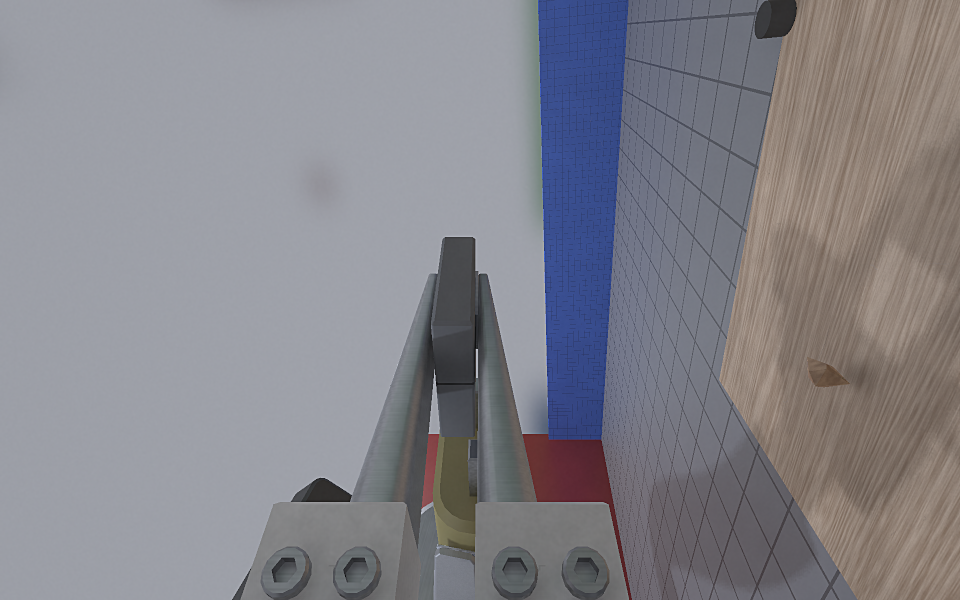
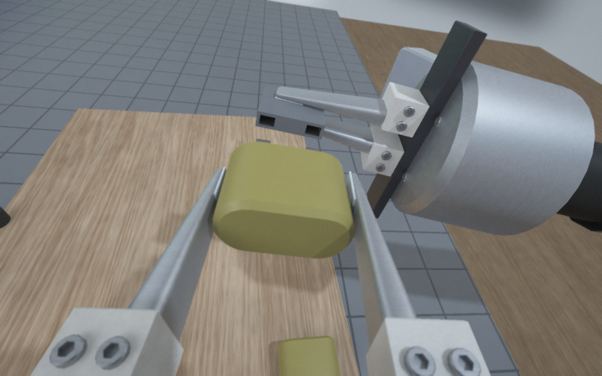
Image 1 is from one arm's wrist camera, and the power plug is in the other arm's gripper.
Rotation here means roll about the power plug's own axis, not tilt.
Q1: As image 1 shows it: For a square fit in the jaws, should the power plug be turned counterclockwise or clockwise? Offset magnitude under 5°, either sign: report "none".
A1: clockwise
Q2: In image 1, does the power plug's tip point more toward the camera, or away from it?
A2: toward
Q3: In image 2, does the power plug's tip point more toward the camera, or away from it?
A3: away
